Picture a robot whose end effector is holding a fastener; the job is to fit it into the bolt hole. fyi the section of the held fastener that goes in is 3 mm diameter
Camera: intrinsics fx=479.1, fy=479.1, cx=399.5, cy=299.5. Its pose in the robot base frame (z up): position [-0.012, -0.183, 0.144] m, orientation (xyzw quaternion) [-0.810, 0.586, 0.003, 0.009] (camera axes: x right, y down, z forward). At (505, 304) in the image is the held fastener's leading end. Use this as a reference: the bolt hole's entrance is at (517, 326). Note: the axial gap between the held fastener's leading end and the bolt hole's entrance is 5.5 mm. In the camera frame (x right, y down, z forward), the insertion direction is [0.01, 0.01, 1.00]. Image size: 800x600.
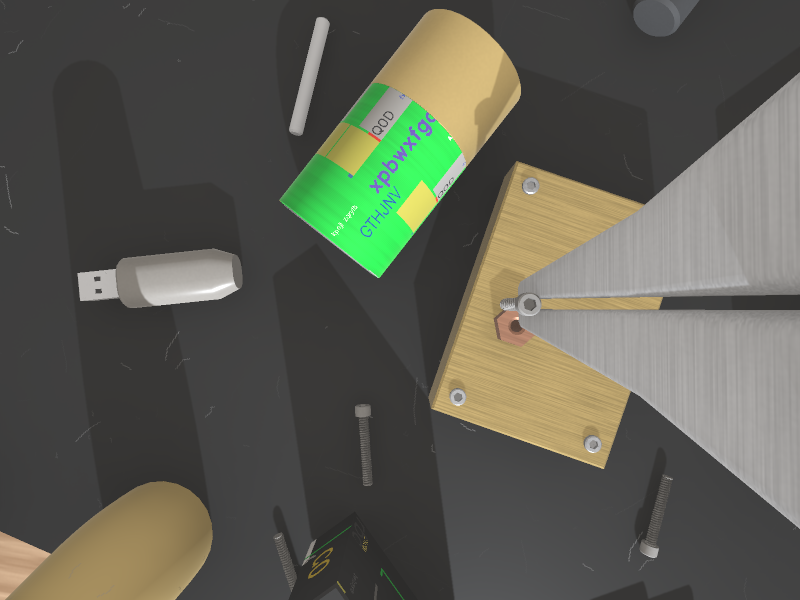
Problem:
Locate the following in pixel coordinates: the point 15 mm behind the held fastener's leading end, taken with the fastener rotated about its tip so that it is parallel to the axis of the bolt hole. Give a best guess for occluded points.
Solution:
(520, 304)

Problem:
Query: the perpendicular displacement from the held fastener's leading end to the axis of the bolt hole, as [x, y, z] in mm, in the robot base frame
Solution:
[-4.0, -5.6, 0.0]

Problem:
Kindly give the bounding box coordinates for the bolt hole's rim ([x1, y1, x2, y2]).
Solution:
[510, 319, 523, 332]

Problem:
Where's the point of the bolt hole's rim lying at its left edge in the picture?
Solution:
(510, 326)

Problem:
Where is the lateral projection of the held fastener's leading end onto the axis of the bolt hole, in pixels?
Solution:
(522, 327)

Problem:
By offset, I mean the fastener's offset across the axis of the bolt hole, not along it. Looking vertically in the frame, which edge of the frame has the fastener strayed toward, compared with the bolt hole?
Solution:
The top edge

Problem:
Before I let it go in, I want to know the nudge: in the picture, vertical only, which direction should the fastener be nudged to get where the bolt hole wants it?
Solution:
Down

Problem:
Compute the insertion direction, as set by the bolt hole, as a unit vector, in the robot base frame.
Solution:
[0.00, 0.00, -1.00]

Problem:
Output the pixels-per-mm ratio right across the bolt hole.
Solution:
3.9

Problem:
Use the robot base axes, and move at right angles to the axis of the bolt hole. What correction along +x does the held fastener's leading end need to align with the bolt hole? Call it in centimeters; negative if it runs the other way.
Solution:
-0.40

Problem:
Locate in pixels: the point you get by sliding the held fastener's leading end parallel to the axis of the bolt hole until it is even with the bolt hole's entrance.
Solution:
(501, 304)

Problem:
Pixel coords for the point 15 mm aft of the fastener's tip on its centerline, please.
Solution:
(520, 304)
